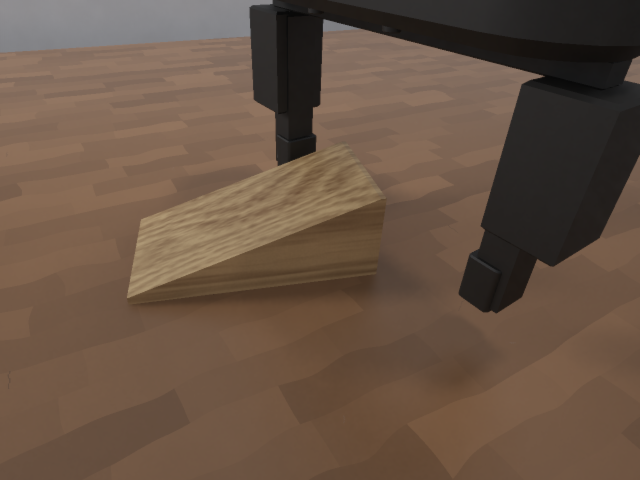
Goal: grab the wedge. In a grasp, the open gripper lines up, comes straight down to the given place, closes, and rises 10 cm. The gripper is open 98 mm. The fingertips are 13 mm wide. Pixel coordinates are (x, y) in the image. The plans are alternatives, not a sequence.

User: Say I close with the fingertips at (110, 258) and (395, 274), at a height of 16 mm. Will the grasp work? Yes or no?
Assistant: No

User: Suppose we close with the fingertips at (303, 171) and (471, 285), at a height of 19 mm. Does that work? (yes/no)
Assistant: no

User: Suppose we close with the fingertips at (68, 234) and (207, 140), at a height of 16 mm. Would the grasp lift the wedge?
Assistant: No.

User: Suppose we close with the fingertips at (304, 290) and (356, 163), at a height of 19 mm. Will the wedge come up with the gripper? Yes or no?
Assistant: Yes
